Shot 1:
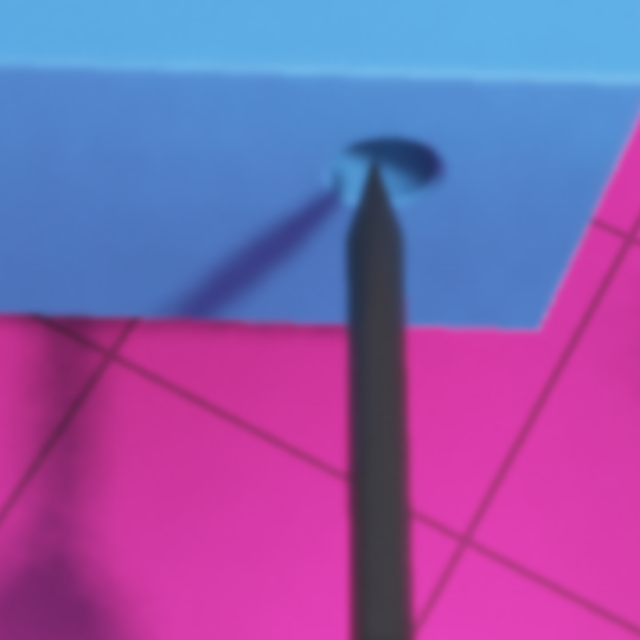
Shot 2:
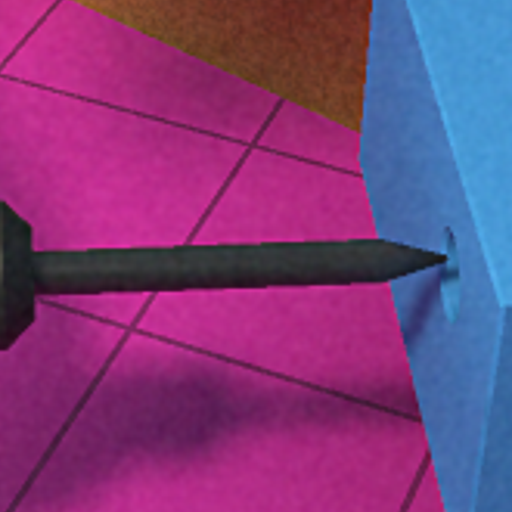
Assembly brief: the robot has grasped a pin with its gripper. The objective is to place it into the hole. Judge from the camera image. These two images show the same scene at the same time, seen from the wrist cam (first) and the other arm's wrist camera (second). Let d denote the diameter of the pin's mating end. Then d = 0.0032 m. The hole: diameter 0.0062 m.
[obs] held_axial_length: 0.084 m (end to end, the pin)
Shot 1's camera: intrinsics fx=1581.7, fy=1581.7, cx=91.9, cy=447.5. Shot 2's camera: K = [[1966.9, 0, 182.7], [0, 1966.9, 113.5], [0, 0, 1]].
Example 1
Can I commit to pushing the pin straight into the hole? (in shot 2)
Not yet. Move the pin 1.2 mm down in the image. Then guide it straight in.
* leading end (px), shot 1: (373, 165)
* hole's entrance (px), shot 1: (383, 174)
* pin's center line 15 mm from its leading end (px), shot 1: (377, 402)
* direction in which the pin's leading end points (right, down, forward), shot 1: [0.06, -0.90, 0.43]
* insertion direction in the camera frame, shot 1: [0.05, -0.90, 0.42]
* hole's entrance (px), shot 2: (449, 275)
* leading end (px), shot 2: (446, 258)
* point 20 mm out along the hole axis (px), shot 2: (171, 288)
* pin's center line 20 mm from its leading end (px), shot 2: (168, 268)
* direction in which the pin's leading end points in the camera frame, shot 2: [1.00, -0.03, 0.07]
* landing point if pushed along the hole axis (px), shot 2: (449, 258)
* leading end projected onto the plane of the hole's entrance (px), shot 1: (373, 163)
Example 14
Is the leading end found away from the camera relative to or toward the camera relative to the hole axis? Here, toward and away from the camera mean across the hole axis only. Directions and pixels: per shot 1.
toward
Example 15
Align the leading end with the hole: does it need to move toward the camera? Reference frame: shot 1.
no
